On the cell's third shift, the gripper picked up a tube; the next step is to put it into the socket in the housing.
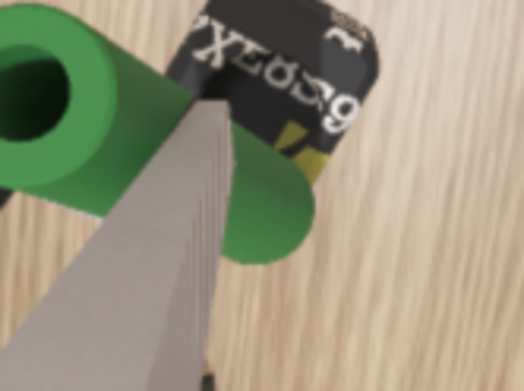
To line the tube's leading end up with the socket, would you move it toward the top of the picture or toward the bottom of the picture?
up
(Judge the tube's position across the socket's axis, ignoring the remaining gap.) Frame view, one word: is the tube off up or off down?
down
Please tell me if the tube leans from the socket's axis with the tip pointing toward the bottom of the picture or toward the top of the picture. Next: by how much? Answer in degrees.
down, 23°
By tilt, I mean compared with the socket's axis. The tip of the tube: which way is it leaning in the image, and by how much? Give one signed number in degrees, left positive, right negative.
-10°
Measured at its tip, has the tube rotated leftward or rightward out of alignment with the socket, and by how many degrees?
Rightward, 10°
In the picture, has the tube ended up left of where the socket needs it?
Yes
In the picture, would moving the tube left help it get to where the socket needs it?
No
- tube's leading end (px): x=258, y=207
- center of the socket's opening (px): x=260, y=110
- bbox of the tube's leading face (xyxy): [201, 151, 315, 264]
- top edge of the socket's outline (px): x=257, y=53
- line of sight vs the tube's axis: 14°
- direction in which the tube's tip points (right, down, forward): [-0.01, 0.12, 0.99]
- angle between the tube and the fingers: 31°
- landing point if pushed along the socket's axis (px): x=259, y=201
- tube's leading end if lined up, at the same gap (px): x=260, y=116
